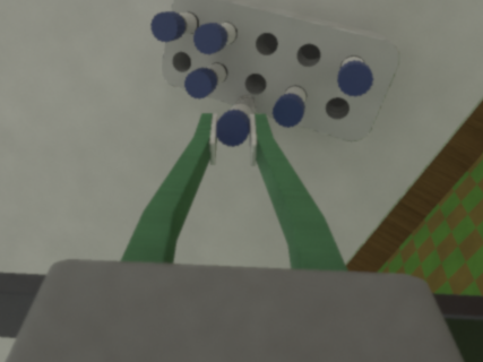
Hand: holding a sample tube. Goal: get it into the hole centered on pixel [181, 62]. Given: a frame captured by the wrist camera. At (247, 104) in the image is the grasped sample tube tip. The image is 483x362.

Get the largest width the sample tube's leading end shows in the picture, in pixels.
18 px
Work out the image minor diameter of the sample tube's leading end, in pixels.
18 px
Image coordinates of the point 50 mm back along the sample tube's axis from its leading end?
(235, 123)
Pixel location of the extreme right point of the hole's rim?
(191, 62)
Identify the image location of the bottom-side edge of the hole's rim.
(181, 72)
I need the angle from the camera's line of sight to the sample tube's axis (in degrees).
12°
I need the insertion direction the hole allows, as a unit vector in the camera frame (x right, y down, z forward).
[0.33, -0.31, 0.89]
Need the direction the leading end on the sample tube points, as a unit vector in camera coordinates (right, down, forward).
[0.22, -0.23, 0.95]
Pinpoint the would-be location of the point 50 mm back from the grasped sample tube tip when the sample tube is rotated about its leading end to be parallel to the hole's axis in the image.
(223, 131)
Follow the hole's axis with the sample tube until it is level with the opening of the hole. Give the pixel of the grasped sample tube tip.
(247, 104)
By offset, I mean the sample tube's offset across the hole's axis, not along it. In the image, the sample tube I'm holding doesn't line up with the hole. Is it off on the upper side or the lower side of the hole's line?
lower
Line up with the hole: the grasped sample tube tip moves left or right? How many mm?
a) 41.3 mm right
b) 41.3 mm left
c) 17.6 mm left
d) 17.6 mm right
b
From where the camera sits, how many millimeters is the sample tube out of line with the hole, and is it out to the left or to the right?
41.3 mm, to the right
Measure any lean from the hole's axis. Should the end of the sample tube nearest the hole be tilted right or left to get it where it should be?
right
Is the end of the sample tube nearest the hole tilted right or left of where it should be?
left
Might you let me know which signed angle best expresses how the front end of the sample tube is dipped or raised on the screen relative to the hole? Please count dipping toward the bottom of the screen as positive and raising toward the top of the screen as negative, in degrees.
+5°
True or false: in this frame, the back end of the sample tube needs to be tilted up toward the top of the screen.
False
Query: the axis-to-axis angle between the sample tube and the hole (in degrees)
8°
